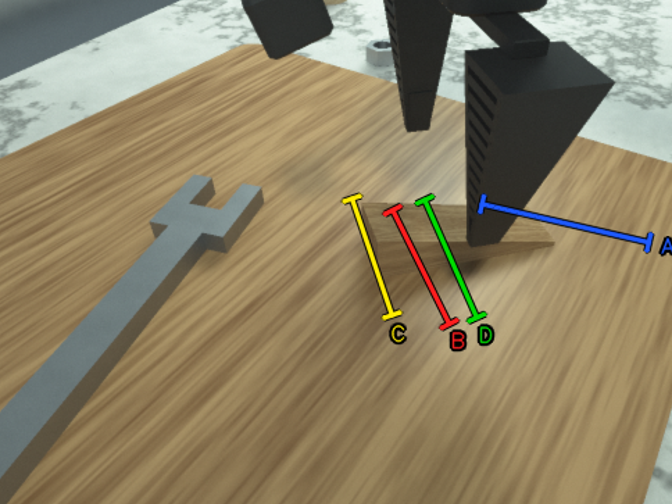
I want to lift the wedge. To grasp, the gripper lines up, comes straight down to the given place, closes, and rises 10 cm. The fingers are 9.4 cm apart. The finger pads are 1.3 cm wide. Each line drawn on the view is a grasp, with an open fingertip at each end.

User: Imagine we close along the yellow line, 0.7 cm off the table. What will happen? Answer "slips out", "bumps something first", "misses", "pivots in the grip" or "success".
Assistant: success
